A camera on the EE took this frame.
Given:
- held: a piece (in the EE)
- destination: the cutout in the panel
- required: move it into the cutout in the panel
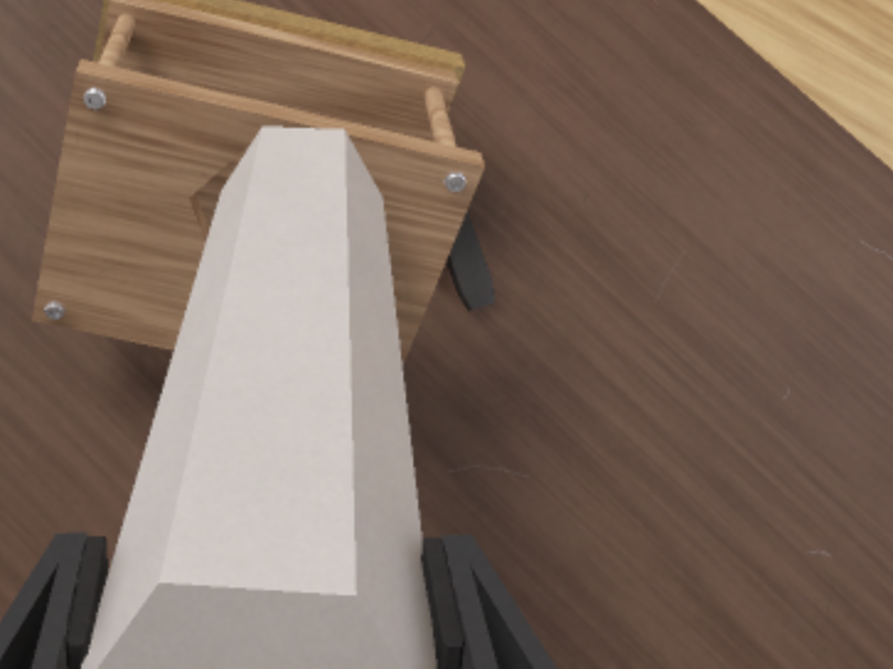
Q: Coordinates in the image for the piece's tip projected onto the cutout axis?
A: (273, 239)

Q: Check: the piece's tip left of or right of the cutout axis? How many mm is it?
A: 6.4 mm right

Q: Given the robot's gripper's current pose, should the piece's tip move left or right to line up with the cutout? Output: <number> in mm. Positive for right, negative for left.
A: -6.4

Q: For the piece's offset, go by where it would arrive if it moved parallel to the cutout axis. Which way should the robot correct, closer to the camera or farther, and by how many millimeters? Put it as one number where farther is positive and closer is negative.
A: +12.9 mm

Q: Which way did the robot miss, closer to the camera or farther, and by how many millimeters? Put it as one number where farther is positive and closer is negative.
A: -12.9 mm

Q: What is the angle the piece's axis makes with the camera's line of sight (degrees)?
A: 23

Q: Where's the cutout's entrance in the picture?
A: (274, 217)

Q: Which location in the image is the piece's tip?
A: (301, 194)

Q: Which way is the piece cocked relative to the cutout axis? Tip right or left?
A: right

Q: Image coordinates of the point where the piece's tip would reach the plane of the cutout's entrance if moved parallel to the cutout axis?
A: (301, 173)

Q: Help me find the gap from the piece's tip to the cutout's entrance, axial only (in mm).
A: 9.0

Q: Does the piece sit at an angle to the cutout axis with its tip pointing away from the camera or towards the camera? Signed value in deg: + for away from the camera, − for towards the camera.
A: 10

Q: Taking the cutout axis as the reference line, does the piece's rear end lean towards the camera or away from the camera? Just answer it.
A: towards

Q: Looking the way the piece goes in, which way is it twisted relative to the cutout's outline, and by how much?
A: Counterclockwise, 13°

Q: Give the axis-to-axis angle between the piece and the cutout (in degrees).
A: 10
